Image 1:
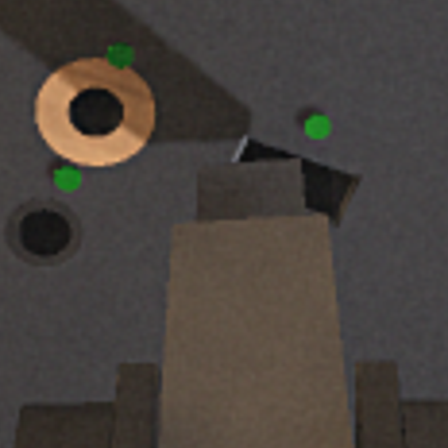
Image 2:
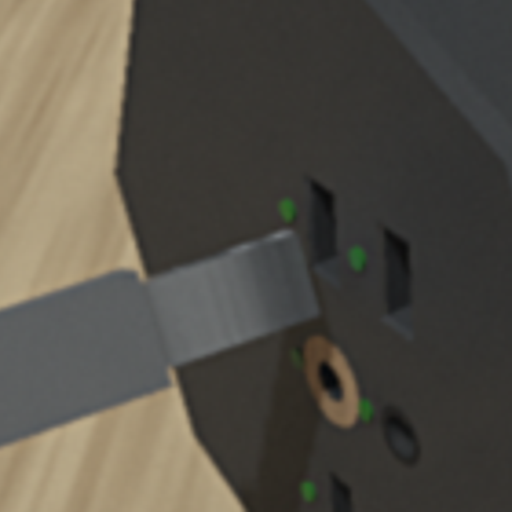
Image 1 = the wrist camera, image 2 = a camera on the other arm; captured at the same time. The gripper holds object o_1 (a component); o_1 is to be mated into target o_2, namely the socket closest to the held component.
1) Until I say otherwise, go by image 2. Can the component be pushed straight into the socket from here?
No. Swing the component's tail end 2 degrees down in the image and 9 degrees closer to the camera, pivoting on its tip. Roll it 25 degrees clockwise, as seen from its tail end. Shift the component 2.8 mm up in the image and 2.1 mm closer to the camera. Then push it straight in.
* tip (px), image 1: (250, 178)
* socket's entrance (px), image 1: (291, 181)
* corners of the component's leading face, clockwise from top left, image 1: (198, 163), (300, 157), (302, 193), (200, 200)
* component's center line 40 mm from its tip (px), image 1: (255, 424)
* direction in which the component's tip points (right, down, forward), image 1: [-0.02, -0.16, 0.99]
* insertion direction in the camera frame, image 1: [-0.02, -0.31, 0.95]
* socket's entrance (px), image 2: (321, 231)
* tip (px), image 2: (303, 272)
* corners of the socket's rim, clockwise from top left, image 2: (306, 179), (331, 196), (336, 283), (312, 266)
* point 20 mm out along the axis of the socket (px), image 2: (125, 307)
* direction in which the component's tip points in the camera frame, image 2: [0.91, -0.33, 0.23]
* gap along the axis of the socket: 2.1 mm
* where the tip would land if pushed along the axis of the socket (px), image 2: (322, 264)
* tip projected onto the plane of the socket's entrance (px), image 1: (250, 165)
